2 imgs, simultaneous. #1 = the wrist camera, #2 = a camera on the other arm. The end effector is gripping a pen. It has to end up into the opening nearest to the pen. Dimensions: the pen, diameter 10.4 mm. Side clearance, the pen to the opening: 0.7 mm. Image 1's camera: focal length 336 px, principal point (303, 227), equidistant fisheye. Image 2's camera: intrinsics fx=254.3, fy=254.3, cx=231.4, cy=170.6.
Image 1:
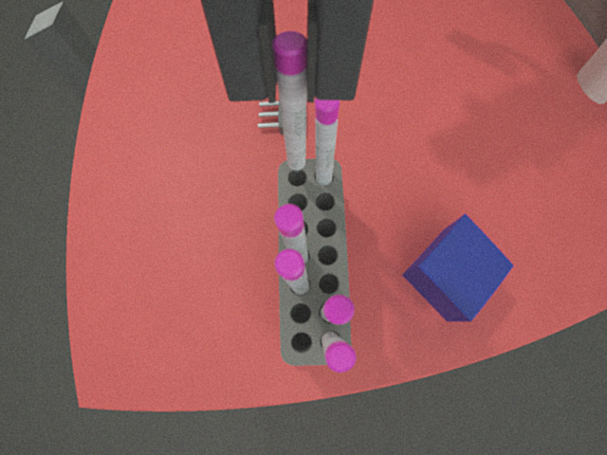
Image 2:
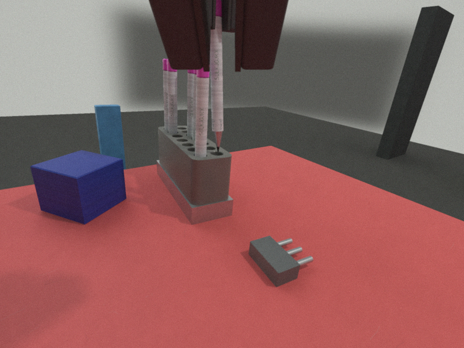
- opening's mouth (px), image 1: (297, 177)
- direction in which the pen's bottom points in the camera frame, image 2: [0.00, 0.95, 0.32]
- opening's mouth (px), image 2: (217, 153)
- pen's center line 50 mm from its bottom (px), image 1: (295, 139)
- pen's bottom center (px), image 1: (297, 172)
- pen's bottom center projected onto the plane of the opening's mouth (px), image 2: (218, 153)
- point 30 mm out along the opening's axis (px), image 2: (218, 121)
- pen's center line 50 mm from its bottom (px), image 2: (216, 96)
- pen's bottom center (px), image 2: (218, 151)
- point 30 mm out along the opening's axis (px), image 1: (294, 155)
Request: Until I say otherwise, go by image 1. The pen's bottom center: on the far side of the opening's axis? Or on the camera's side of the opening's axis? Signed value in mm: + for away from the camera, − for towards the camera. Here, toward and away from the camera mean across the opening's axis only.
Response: 2.0
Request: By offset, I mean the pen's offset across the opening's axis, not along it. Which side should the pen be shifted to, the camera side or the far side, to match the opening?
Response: The camera side, 2.0 mm.
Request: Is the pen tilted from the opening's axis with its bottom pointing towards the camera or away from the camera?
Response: away
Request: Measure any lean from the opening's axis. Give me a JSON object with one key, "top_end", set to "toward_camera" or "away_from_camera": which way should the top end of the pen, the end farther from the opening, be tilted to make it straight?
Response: {"top_end": "away_from_camera"}
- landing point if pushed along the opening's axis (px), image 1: (297, 174)
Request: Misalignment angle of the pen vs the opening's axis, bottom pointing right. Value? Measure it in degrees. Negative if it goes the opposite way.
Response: -1
